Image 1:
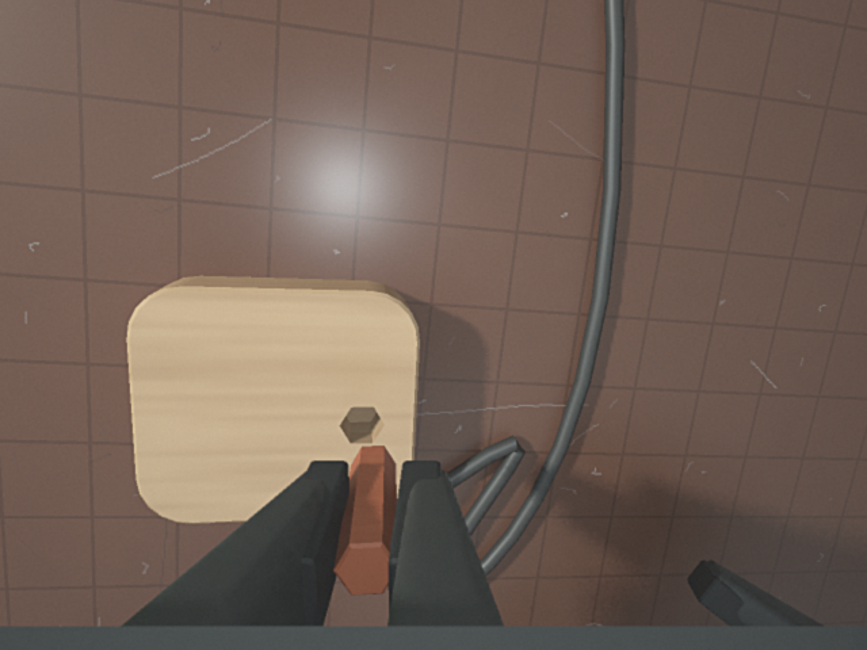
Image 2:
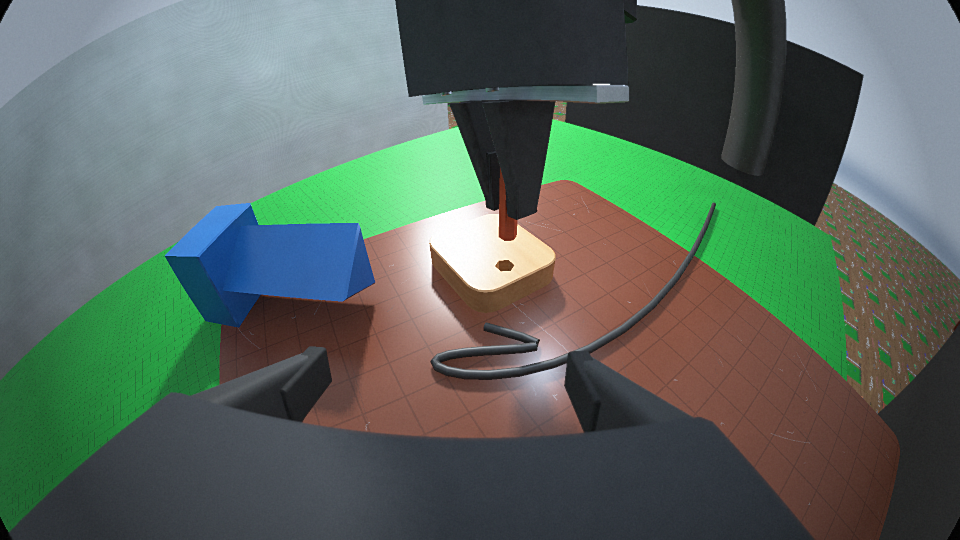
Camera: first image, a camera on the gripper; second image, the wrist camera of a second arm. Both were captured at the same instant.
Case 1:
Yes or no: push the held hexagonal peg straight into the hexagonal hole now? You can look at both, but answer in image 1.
No. Swing the held hexagonal peg's rear end 4° right and 4° away from the camera, pivoting on its tip. Twist it 3° clockwise, as seen from its rear end. Shift the held hexagonal peg 1.8 mm left. Then guide it straight in.
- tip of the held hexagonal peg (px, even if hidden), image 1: (373, 463)
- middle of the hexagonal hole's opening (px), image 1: (362, 425)
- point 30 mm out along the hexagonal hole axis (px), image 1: (367, 487)
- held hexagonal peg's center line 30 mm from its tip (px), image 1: (368, 538)
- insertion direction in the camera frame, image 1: [-0.16, -0.22, 0.96]
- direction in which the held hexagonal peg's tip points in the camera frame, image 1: [-0.09, -0.15, 0.98]
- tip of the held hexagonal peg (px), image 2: (507, 237)
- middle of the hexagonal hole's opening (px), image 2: (504, 265)
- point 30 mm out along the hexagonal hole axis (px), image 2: (506, 219)
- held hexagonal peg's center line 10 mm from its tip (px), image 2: (508, 219)
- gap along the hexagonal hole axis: 19.9 mm
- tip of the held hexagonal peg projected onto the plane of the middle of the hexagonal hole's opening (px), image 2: (506, 267)
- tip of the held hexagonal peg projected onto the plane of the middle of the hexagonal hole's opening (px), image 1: (369, 425)
